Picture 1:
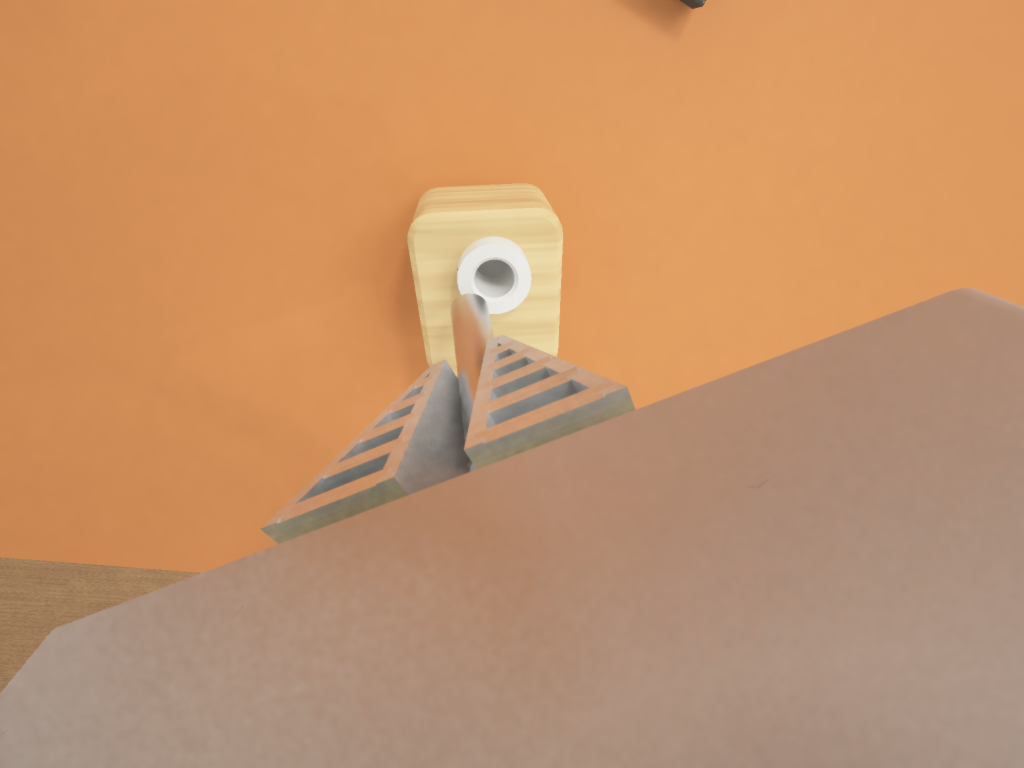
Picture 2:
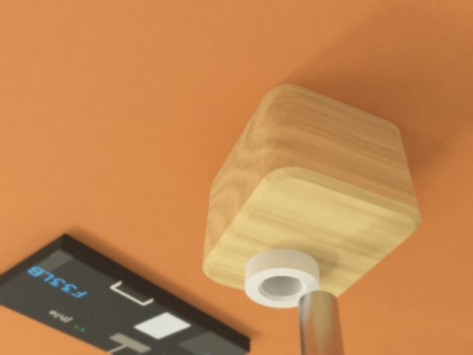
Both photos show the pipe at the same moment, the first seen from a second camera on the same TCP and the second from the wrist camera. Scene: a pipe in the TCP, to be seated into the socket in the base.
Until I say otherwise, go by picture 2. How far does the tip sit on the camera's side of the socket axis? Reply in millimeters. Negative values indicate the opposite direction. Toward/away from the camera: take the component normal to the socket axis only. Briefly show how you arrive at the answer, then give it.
Picture 2: tip at (318, 303), socket at (282, 289)
Picture 1: tip at (469, 309), socket at (494, 280)
Let g be the gap along the axis, d the offset away from picture 2's camera, and s the offset to the right in picture 2
s ≈ 9.6 mm
In picture 2 it looks 3.8 mm out along the axis: 0.86 g + 0.51 d - 0.02 s = 3.8
In picture 1 it looks 7.0 mm out along the axis: 0.38 g - 0.83 d + 0.4 s = 7.0
Solving: g = 5.4 mm, d = -1.3 mm
=> 1.3

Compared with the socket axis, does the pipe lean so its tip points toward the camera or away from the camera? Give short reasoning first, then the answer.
Tip at (318, 303)
10 mm back along its center line: (320, 334)
If it were straight, that would be at (320, 338)
The difference has a component of 3.0 px toward the camera
At about 1.79 px/mm, that's 3.0 / 1.79 = 1.7 mm
Its tail end leans asin(1.7 / 10) = 10° that way, so its tip points away from the camera
=> Away

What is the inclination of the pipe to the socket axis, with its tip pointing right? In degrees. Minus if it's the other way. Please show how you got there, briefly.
Tip at (318, 303)
10 mm back along its center line: (320, 334)
If it were straight, that would be at (320, 338)
The difference has a component of 0.4 px right
At about 3.95 px/mm, that's 0.4 / 3.95 = 0.1 mm
Its tail end leans asin(0.1 / 10) = 1° that way, so its tip points left
=> -1

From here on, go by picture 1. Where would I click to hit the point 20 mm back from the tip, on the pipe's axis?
(476, 355)

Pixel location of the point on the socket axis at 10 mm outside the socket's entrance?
(496, 295)

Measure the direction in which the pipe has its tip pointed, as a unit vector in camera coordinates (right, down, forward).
[-0.16, -0.69, 0.70]

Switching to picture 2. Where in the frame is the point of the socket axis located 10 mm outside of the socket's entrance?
(282, 321)

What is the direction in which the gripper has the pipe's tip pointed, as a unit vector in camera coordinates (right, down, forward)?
[0.05, -0.61, 0.79]

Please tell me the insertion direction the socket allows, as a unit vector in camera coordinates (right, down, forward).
[0.04, -0.73, 0.68]

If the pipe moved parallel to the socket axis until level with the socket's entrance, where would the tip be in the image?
(316, 285)

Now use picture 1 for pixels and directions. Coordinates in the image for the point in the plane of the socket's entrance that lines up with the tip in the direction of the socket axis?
(469, 301)

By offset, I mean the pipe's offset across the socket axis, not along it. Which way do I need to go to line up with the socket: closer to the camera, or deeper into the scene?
Closer to the camera.

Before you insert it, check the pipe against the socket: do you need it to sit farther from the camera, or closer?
Closer

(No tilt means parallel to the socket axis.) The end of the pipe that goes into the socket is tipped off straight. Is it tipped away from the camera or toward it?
toward

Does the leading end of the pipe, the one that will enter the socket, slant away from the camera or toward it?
toward

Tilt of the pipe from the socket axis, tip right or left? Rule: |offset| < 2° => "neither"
Left

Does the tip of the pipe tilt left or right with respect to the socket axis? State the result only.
Left
